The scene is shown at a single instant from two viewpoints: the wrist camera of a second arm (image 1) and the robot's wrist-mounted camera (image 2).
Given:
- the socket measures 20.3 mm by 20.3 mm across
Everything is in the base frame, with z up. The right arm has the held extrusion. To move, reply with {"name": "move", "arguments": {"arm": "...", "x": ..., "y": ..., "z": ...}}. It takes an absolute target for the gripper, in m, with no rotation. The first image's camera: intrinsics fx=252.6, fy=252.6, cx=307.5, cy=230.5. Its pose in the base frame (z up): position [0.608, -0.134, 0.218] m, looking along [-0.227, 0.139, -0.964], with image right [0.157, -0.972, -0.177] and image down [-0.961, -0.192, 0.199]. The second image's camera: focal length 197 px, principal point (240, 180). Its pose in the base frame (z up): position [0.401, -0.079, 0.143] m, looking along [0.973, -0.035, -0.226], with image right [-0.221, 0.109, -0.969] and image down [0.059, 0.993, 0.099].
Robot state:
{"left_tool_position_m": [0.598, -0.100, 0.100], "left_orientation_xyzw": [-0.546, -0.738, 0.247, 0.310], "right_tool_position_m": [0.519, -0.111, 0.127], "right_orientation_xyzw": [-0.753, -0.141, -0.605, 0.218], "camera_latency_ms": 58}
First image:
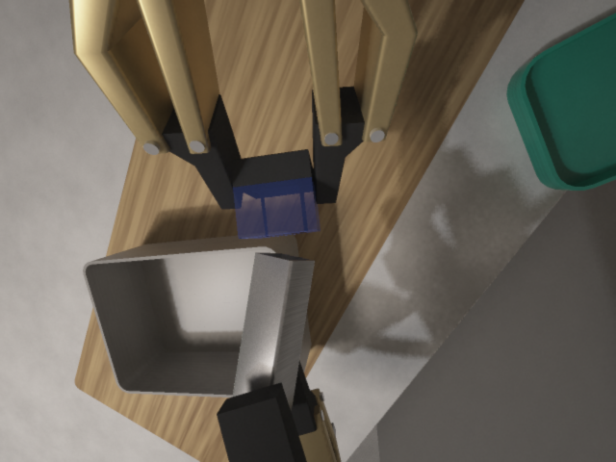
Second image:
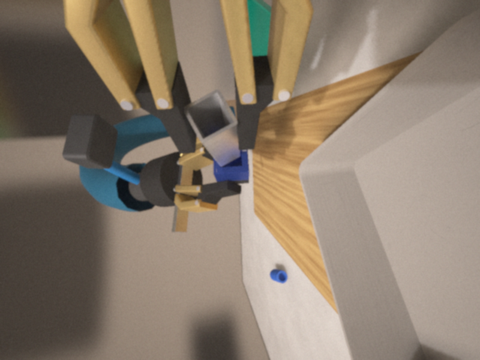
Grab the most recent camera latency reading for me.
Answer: 58 ms
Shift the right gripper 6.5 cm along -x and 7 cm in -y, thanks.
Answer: {"name": "move", "arguments": {"arm": "right", "x": 0.454, "y": -0.181, "z": 0.127}}
